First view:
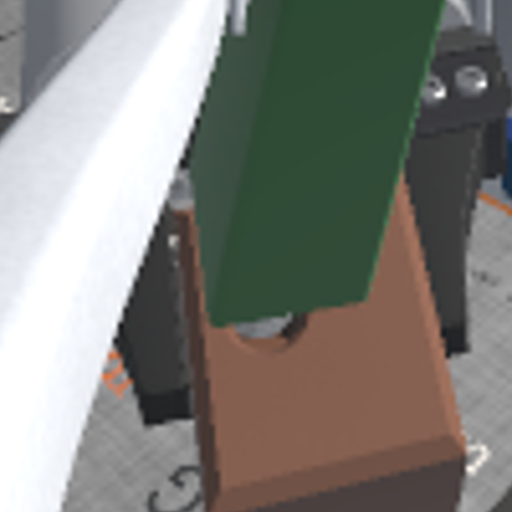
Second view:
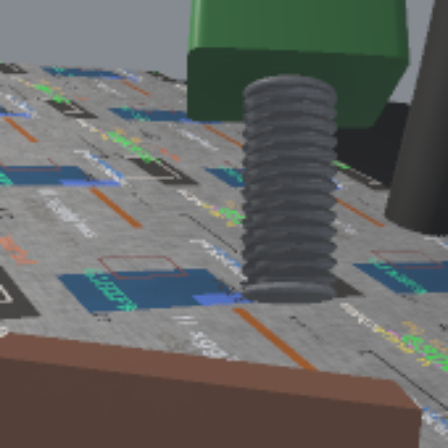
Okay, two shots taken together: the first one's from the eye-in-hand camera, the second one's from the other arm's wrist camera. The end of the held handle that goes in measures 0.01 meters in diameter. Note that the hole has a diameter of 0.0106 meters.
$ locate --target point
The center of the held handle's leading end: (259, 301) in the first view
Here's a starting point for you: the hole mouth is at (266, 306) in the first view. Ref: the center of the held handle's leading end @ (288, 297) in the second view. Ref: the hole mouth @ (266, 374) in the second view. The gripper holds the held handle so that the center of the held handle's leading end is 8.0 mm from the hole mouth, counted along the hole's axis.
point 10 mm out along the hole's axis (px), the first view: (266, 274)
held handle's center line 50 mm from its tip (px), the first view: (304, 116)
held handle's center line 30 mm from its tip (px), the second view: (290, 24)
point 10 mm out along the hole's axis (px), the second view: (278, 272)
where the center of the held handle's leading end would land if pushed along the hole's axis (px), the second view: (278, 377)
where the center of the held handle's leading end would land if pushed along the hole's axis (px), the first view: (259, 327)
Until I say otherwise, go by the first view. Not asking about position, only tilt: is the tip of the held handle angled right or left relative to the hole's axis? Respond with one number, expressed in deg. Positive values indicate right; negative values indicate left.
-7
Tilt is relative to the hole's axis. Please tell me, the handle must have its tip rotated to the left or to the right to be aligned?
To the right.
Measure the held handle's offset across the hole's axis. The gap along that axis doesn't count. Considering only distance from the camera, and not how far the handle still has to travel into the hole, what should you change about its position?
Move it farther from the camera
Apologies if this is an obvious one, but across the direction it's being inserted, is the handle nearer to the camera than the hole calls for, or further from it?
nearer
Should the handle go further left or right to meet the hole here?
right
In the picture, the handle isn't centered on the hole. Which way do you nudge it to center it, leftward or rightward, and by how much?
Rightward, 1 mm
